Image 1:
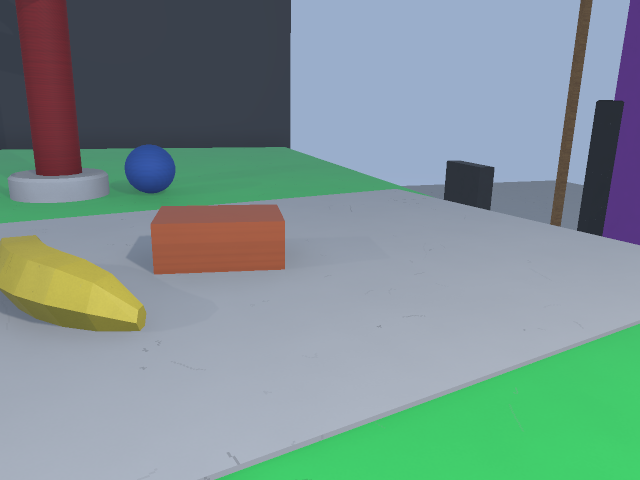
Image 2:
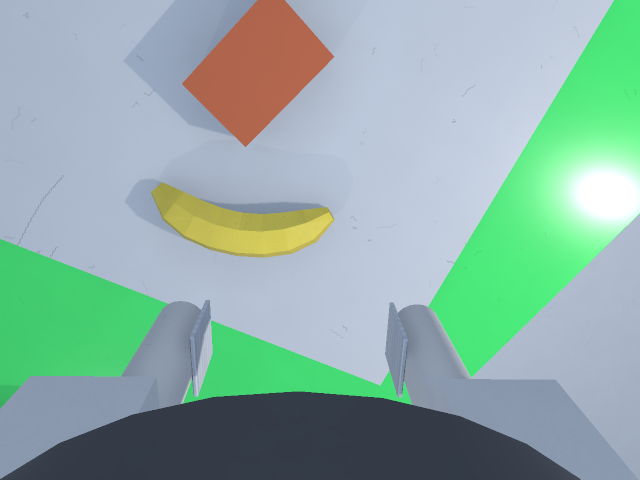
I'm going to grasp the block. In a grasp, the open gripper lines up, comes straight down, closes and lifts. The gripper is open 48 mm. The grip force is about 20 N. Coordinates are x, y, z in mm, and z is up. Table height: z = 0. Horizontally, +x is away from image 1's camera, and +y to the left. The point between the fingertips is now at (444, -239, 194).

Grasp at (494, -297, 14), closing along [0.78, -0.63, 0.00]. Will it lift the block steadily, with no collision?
No.
